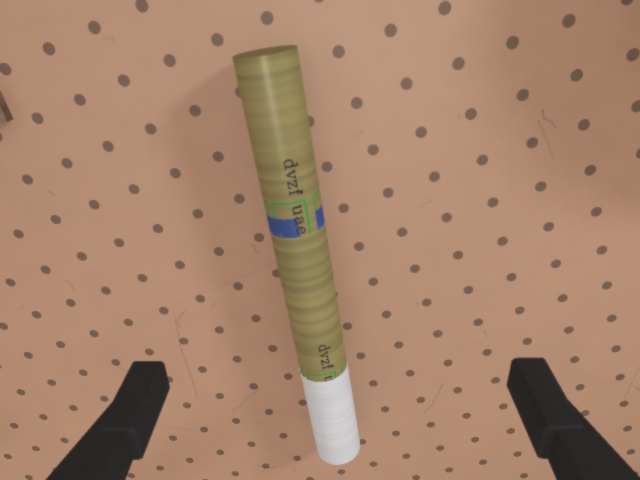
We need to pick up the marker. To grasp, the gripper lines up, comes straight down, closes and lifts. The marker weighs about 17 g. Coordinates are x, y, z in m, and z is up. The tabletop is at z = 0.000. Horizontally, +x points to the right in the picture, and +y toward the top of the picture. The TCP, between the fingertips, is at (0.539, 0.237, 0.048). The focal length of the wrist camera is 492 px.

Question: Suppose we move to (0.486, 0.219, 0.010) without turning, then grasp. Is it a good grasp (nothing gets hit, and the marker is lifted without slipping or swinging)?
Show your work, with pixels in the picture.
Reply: Open fingertips: (46, 328) and (291, 326)
Their height above the table: 0.010 m
Way in: a finger hits the marker at (313, 328).
Answer: No.

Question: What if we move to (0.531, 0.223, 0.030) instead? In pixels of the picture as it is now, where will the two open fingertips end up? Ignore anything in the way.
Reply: (165, 366) and (449, 363)

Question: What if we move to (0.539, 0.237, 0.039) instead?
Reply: (178, 348) and (496, 345)

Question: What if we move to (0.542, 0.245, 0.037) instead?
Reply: (188, 319) and (513, 315)

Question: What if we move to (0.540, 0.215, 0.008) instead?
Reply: (218, 338) and (462, 335)

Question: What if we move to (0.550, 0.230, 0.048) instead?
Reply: (217, 397) and (550, 395)

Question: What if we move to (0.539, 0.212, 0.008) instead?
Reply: (214, 345) and (455, 343)

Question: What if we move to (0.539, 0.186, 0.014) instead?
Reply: (218, 414) and (449, 413)

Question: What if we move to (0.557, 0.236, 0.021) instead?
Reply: (260, 310) and (543, 307)
